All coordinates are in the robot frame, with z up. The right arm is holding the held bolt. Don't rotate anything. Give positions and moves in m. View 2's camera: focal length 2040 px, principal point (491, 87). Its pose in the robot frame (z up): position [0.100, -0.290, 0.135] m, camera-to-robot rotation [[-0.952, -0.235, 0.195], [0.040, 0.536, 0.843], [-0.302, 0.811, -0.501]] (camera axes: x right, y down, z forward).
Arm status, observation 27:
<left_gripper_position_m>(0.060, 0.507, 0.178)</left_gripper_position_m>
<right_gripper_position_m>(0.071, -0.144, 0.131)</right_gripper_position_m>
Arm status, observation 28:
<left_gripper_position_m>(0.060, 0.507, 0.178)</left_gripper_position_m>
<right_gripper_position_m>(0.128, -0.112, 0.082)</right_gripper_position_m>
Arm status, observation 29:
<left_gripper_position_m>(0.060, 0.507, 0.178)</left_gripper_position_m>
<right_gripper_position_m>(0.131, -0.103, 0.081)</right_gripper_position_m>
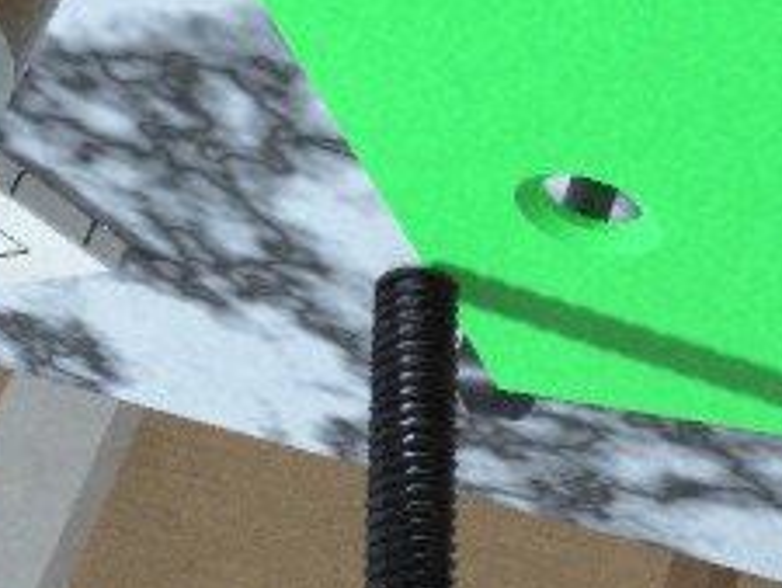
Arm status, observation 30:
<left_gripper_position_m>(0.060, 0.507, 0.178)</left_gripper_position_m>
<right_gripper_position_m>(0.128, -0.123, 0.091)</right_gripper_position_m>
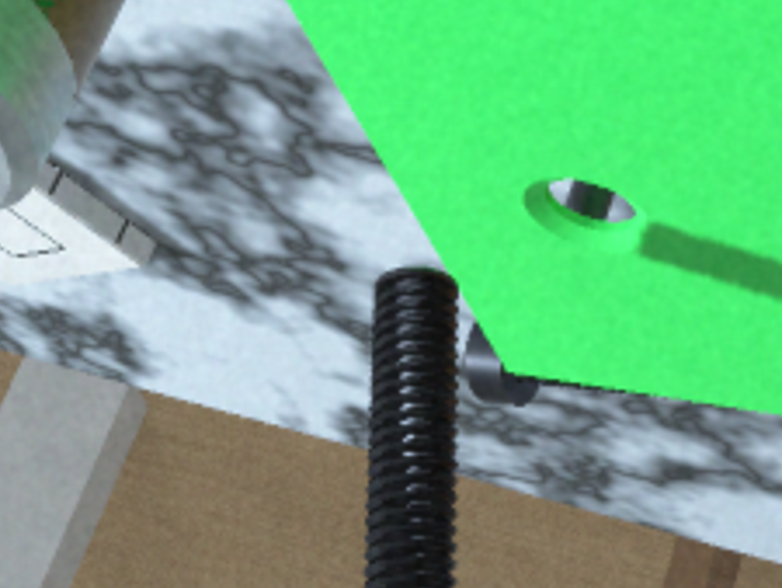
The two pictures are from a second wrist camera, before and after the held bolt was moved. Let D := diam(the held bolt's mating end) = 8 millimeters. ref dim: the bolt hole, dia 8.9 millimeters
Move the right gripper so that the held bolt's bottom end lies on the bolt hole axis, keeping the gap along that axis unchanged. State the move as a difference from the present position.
(-0.013, 0.001, 0.000)
